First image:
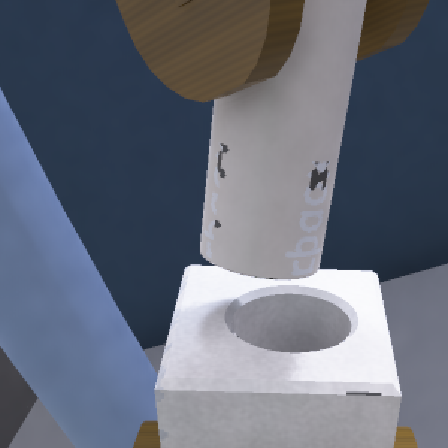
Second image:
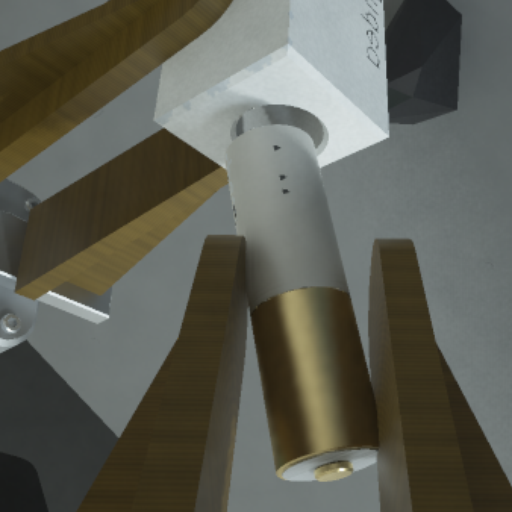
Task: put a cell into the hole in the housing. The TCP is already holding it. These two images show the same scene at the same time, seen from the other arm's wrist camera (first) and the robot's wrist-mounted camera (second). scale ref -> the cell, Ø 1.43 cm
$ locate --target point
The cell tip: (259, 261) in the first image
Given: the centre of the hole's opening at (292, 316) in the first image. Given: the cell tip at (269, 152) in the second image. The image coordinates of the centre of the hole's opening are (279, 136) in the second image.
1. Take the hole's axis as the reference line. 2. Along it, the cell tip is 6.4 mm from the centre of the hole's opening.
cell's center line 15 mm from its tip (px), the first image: (277, 127)
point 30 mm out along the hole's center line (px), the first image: (301, 44)
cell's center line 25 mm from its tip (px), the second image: (297, 290)
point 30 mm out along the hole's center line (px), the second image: (271, 298)
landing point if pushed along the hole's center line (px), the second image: (271, 120)
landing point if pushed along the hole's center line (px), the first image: (259, 308)

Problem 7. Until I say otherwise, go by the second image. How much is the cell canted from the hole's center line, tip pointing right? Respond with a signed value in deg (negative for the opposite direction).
-11.7

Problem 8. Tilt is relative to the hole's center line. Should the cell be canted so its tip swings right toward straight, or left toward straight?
Right

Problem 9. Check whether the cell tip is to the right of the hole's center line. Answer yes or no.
no

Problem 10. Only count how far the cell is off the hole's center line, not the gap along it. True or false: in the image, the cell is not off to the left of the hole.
False

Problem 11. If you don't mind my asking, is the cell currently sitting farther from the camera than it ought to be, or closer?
closer

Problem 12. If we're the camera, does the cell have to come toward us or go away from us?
away from us

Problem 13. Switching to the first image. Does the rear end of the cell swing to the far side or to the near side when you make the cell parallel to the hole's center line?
near side

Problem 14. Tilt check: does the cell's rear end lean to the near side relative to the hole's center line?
no
